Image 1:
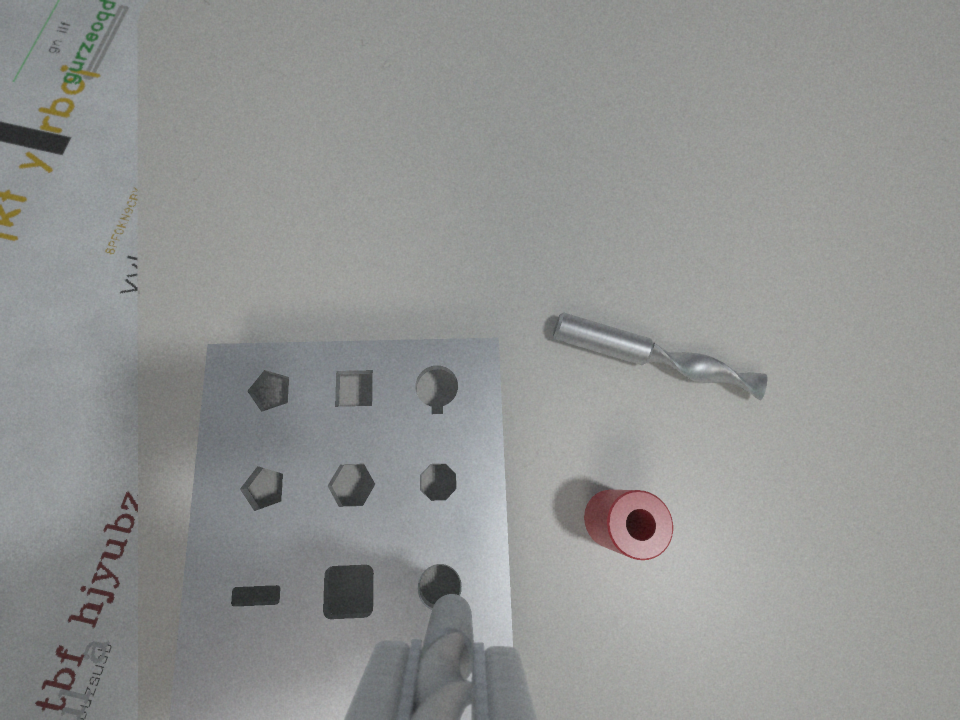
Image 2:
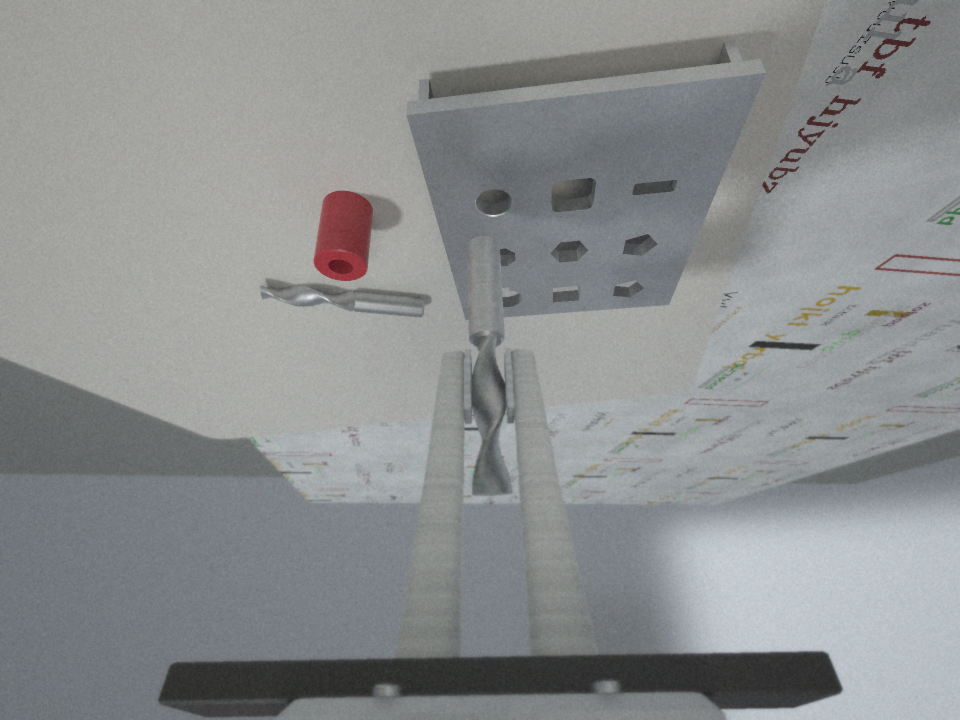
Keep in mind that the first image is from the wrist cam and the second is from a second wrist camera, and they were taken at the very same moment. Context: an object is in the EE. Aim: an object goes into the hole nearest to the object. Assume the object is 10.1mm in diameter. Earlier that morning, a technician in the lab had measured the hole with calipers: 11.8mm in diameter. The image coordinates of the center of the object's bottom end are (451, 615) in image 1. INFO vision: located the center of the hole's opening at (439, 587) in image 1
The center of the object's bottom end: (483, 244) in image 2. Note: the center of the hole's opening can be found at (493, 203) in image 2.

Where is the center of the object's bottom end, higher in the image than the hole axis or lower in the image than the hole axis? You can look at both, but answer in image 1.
Lower

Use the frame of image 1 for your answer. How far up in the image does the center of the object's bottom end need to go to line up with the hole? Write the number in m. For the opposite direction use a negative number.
0.0030

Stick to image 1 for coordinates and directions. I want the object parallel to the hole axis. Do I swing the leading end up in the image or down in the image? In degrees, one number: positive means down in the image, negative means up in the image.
-0.6

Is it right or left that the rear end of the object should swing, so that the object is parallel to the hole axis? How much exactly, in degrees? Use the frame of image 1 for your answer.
Right, 0.5°

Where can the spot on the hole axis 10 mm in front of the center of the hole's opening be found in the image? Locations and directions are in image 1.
(438, 594)

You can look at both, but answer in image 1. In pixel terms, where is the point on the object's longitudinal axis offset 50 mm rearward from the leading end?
(444, 693)

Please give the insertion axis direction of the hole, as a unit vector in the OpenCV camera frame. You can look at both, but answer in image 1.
[-0.04, 0.25, 0.97]

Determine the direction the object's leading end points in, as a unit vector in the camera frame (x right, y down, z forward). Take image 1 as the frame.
[-0.03, 0.26, 0.97]

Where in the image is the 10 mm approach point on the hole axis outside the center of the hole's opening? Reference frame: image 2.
(494, 227)

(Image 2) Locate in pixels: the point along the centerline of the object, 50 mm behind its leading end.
(488, 395)

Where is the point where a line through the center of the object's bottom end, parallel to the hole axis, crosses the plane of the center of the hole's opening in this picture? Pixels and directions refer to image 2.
(482, 197)

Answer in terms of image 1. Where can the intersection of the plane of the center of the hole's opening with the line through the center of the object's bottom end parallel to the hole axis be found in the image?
(452, 598)
